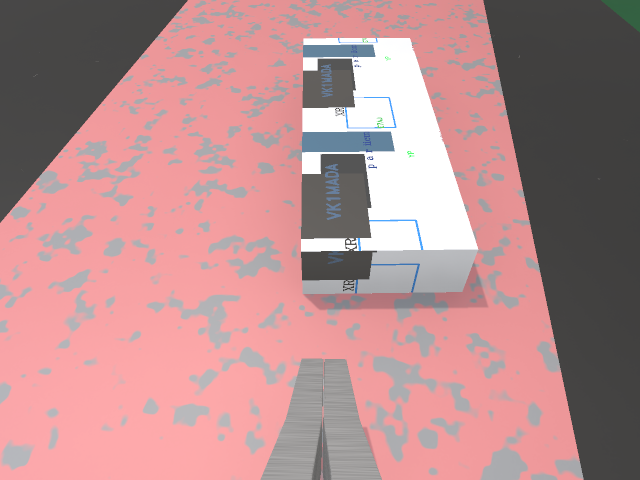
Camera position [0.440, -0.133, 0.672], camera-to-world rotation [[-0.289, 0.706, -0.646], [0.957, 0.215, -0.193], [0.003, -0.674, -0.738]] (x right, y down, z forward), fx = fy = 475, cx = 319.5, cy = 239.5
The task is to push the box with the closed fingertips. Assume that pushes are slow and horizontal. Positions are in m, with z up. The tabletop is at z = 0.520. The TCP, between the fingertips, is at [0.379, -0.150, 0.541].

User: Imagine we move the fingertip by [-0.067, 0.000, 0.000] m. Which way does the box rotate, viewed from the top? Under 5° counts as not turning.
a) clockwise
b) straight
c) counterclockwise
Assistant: b

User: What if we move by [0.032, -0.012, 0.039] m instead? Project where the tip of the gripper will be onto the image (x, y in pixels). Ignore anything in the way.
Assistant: [220, 417]
